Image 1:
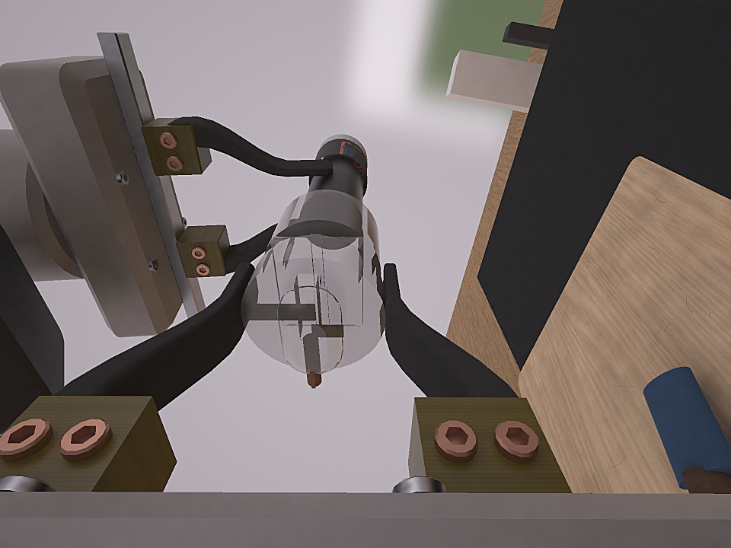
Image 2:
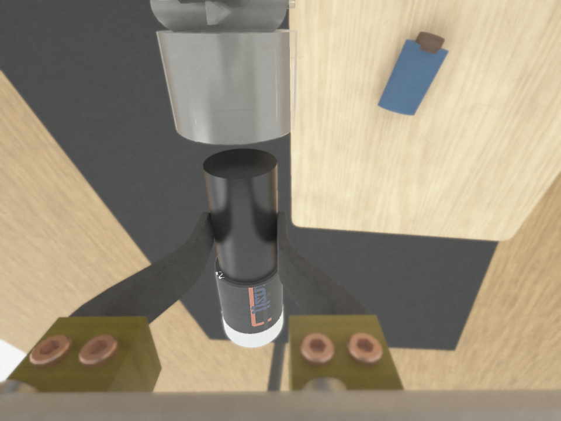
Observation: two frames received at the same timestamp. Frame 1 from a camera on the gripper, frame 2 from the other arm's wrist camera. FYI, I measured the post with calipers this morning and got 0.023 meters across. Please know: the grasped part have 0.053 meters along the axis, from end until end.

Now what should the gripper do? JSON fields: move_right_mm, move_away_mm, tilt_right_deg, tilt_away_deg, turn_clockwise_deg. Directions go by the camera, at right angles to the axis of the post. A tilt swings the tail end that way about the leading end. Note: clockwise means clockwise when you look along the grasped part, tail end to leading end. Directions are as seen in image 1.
{"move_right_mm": -0.1, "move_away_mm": 0.0, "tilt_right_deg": 0, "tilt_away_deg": 0, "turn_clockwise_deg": 0}
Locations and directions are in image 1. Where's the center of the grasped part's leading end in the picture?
(328, 237)
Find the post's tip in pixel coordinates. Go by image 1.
(330, 222)
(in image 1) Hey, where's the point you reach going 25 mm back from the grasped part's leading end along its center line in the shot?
(321, 277)
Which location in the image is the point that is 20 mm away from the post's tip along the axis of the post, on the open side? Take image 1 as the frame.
(326, 248)
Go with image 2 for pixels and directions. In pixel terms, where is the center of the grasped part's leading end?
(237, 124)
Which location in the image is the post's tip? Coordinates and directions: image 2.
(240, 162)
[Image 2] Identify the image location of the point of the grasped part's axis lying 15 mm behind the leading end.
(232, 66)
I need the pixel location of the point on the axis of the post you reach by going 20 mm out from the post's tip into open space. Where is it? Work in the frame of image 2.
(234, 94)
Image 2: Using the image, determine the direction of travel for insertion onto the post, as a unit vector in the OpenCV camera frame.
[0.00, 0.83, 0.55]
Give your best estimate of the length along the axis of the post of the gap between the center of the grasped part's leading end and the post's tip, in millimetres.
11.9 mm
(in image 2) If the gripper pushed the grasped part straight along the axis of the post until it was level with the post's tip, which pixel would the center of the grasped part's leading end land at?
(240, 162)
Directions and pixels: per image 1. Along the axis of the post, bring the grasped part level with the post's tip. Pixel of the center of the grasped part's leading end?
(331, 222)
